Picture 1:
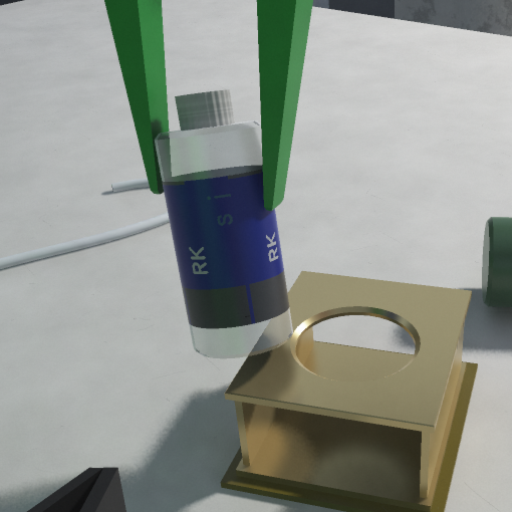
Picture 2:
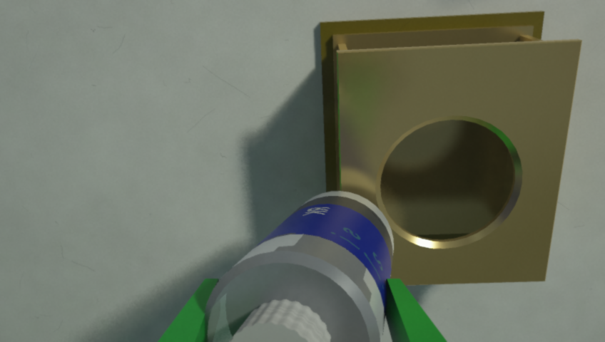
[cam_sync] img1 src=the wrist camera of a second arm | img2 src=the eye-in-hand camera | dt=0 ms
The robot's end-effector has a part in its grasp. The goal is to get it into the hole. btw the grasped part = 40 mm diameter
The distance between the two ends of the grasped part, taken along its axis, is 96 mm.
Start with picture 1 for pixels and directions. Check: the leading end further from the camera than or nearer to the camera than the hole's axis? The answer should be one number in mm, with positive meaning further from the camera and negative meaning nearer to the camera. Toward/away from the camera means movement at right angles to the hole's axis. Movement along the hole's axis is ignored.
-4
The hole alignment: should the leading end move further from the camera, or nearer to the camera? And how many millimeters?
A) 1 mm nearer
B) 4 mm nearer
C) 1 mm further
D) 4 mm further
D
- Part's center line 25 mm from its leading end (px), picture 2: [329, 262]
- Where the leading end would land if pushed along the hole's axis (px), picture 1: [245, 355]
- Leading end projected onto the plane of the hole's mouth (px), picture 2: [339, 235]
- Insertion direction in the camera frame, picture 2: [0.02, -0.38, 0.92]
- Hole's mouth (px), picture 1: [355, 341]
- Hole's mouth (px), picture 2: [448, 185]
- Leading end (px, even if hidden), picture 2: [339, 242]
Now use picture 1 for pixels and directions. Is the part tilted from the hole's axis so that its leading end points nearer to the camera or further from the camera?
Nearer
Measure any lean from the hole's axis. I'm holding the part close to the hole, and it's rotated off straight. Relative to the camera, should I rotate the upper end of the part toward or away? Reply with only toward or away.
toward
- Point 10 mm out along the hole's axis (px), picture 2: [455, 197]
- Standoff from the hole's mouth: 6 mm
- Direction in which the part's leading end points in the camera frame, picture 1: [0.12, 0.95, 0.29]
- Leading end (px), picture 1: [244, 343]
